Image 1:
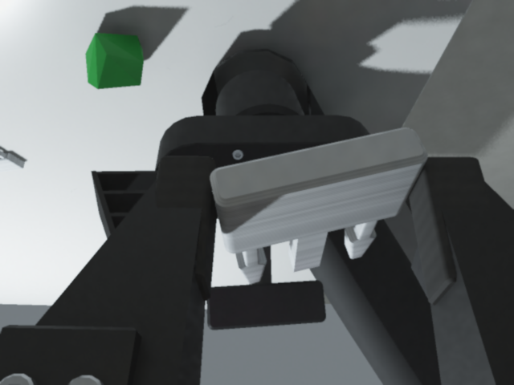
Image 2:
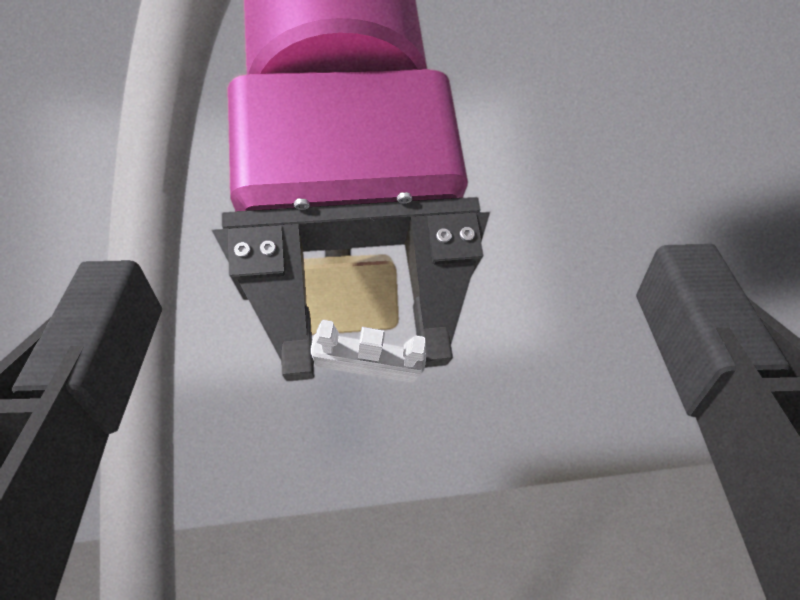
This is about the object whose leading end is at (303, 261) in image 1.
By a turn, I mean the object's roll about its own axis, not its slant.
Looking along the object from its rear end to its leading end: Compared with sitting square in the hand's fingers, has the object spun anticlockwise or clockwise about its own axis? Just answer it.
Anticlockwise
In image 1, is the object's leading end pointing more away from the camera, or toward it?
Away
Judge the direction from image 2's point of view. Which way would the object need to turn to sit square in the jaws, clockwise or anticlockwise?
Anticlockwise
